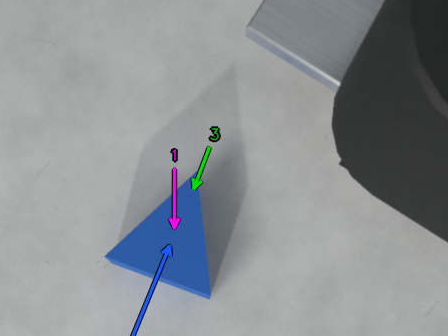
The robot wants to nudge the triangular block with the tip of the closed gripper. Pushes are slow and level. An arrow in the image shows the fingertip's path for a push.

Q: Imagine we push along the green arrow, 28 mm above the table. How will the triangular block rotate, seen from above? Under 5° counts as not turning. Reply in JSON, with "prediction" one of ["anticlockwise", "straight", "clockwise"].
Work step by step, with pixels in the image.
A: The push goes from [209, 147] to [194, 188].
In the image, it goes mostly down.
The center of mass is at [171, 245].
The push's line passes through the center of mass.
Pushing down, through the center of mass, slides it with almost no turn.
Answer: {"prediction": "straight"}
